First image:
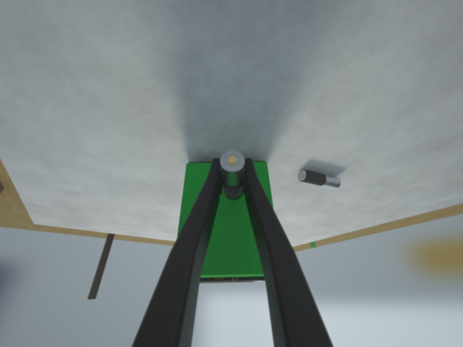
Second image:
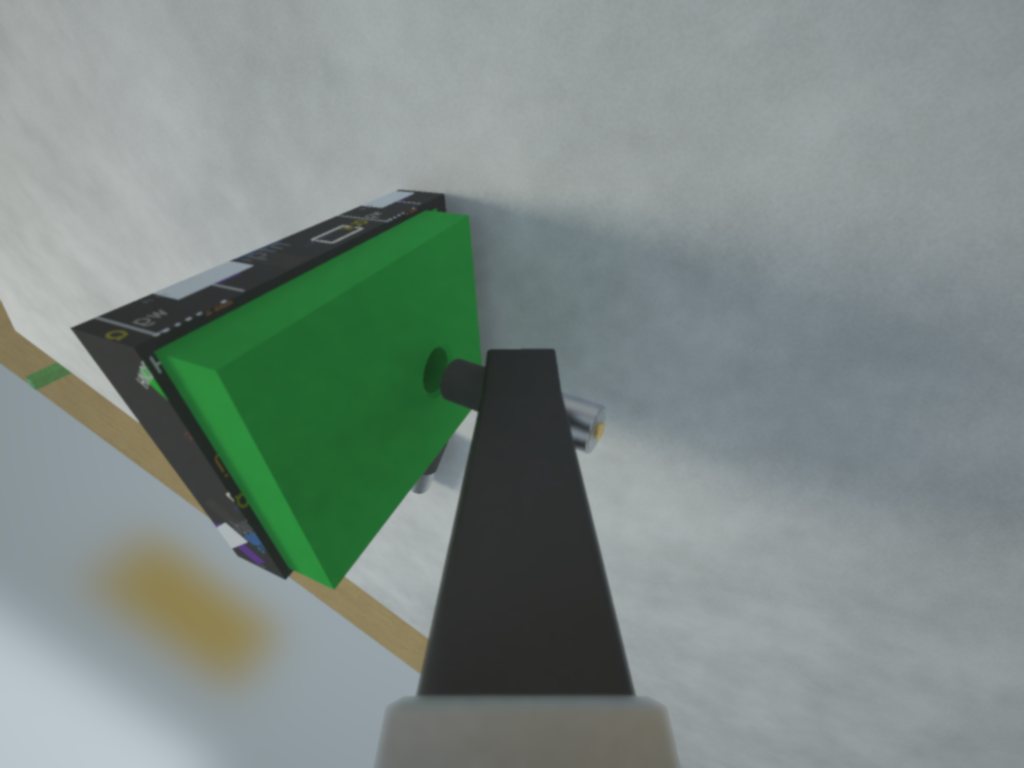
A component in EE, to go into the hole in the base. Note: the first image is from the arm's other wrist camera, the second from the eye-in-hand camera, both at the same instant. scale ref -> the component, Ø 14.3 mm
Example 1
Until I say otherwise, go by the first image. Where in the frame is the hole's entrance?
(233, 190)
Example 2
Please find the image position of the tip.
(232, 190)
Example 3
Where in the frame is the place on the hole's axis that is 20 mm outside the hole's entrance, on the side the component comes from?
(233, 178)
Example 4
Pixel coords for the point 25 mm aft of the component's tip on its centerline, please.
(232, 177)
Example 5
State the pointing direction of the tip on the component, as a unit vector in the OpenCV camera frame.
[0.00, 0.43, 0.90]
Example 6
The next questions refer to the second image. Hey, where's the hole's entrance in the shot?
(439, 371)
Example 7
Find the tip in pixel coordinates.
(453, 379)
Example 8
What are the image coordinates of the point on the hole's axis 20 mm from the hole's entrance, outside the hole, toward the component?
(492, 384)
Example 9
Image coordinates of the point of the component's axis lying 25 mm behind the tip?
(519, 402)
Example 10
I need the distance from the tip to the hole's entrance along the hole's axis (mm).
8
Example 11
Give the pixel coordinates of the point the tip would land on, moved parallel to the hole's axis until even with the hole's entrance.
(433, 374)
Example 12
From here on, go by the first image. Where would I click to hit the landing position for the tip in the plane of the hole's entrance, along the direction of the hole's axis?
(232, 194)
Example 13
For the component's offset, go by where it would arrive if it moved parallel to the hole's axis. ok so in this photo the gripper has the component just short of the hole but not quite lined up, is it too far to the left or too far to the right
too far to the left
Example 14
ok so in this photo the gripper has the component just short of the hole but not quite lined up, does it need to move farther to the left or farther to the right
farther to the right
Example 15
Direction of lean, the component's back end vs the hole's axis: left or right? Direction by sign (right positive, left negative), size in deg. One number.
0.1
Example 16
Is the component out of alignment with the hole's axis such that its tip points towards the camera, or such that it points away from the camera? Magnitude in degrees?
7.0 degrees away
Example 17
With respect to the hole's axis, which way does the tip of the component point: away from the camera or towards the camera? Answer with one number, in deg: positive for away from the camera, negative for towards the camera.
7.0
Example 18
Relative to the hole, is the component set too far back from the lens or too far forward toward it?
Too far forward toward the lens, 4 mm.
